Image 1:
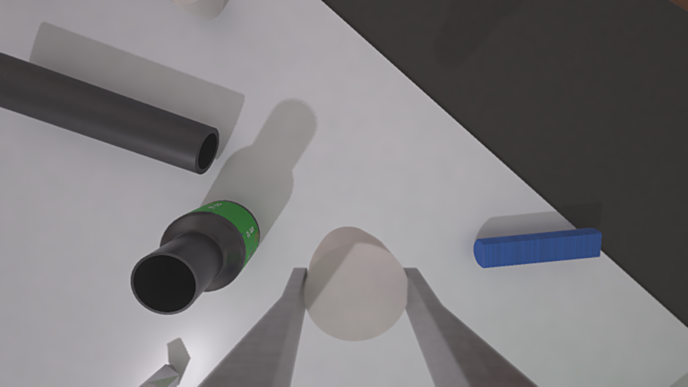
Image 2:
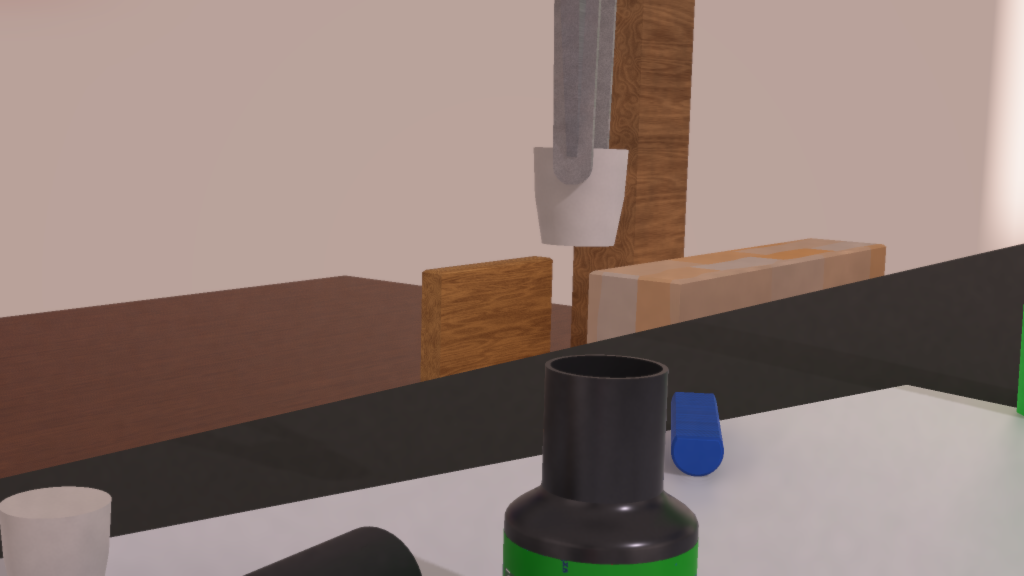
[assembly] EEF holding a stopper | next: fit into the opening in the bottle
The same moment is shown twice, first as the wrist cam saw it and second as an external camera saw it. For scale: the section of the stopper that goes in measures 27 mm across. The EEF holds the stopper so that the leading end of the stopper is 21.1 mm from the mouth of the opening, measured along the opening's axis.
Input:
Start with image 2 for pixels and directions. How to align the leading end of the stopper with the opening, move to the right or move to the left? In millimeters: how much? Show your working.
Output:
Leading end at [577, 244], opening at [606, 366]
Gap along the axis ≈ 21.1 mm
Pushed straight in, it lands at [575, 312]
Its miss has a component of 32.3 px to the left
Scale that way ≈ 3.66 px/mm
Offset = 32.3 / 3.66 = 8.8 mm
So: Right, 8.8 mm
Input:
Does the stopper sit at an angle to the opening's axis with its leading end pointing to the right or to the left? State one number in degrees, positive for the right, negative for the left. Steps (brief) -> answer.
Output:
Leading end at [577, 244]
10 mm back along its center line: [578, 211]
If it were straight, that would be at [578, 211]
The difference has a component of 0.0 px to the right
At about 3.32 px/mm, that's 0.0 / 3.32 = 0.0 mm
Its rear end leans asin(0.0 / 10) = 0° that way
So: 0
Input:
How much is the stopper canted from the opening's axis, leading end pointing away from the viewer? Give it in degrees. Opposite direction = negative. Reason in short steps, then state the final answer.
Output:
If it were straight, the stopper would be seen about 84° from end-on
It's seen about 87° from end-on
Its rear end leans 87 - 84 = 3° away from the viewer, so its leading end points toward the viewer
So: -3
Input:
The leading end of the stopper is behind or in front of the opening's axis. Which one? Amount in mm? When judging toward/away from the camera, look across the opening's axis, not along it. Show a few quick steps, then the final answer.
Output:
Image 2: leading end at [577, 244], opening at [606, 366]
Image 1: leading end at [347, 255], opening at [164, 284]
Let g be the gap along the axis, d the offset away from image 2's camera, and s the offset to the right in image 2
s ≈ -8.8 mm
In image 2 it looks 36.5 mm out along the axis: 0.98 g + 0.19 d = 36.5
In image 1 it looks -46.4 mm out along the axis: 0.61 g - 0.68 d + 0.4 s = -46.4
Solving: g = 21.3 mm, d = 82.2 mm
So: Behind, 82.2 mm
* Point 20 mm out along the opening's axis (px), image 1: [134, 308]
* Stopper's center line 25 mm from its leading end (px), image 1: [355, 287]
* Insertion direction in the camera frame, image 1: [-0.02, -0.17, 0.98]
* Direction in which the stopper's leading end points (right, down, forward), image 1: [-0.07, -0.17, 0.98]
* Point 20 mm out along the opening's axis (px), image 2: [609, 284]
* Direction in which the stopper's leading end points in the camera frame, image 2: [-0.03, 1.00, 0.09]
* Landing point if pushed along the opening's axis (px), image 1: [344, 237]
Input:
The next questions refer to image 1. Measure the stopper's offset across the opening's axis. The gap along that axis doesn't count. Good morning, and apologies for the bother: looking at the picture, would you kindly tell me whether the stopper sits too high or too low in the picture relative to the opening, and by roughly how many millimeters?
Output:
Too high, by 20.8 mm
